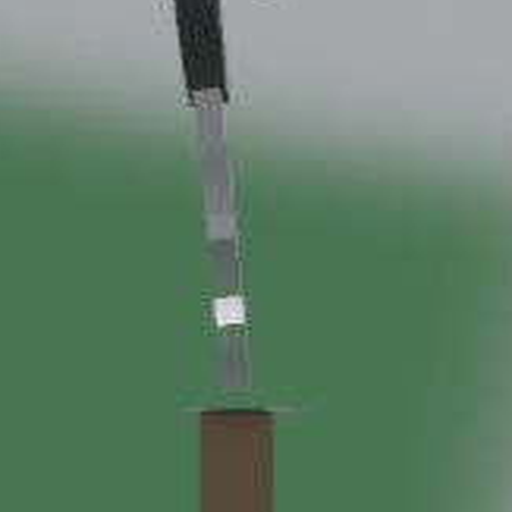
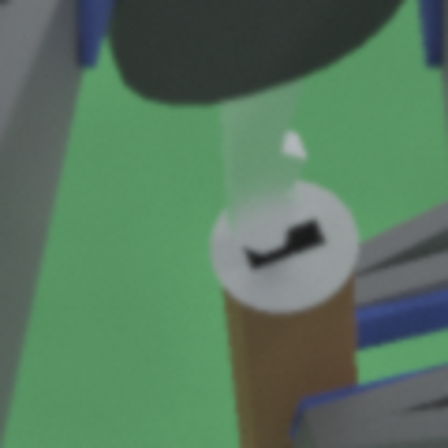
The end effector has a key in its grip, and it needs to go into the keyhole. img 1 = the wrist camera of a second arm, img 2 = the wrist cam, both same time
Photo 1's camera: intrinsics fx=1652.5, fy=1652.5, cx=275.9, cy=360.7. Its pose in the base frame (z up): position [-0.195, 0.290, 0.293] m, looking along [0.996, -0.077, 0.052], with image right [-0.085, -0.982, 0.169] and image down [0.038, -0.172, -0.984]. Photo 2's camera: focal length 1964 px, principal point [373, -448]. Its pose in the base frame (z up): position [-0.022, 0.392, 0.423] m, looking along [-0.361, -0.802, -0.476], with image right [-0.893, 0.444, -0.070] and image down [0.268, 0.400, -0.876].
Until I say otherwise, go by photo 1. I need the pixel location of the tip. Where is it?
[238, 389]
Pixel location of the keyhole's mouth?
[238, 411]
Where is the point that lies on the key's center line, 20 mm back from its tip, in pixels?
[214, 154]
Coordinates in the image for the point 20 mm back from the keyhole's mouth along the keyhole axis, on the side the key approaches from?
[238, 172]
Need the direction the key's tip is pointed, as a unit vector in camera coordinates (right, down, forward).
[0.10, 0.99, -0.06]
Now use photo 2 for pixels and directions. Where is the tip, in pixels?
[268, 237]
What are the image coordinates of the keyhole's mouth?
[284, 244]
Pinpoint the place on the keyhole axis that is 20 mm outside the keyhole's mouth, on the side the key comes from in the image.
[273, 93]
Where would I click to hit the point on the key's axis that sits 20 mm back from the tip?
[264, 106]
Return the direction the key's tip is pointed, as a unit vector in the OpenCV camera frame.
[-0.02, 0.73, 0.68]
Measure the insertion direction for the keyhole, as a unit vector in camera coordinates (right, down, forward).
[0.01, 0.79, 0.61]
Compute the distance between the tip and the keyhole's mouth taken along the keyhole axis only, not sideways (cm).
0.18
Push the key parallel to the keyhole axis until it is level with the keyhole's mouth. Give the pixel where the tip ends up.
[269, 250]
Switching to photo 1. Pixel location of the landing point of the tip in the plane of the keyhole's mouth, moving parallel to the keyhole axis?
[238, 411]
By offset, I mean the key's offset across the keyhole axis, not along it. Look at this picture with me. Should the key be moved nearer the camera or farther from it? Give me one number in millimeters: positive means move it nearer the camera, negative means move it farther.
+1.3 mm
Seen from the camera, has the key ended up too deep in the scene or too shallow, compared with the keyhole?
Too deep
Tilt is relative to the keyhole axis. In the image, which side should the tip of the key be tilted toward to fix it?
Left
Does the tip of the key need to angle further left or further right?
Further left
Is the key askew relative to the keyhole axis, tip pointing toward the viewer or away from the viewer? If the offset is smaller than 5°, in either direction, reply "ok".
ok
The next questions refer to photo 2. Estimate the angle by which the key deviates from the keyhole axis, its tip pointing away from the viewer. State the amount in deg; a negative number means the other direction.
6
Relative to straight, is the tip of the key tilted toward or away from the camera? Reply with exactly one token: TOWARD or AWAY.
AWAY
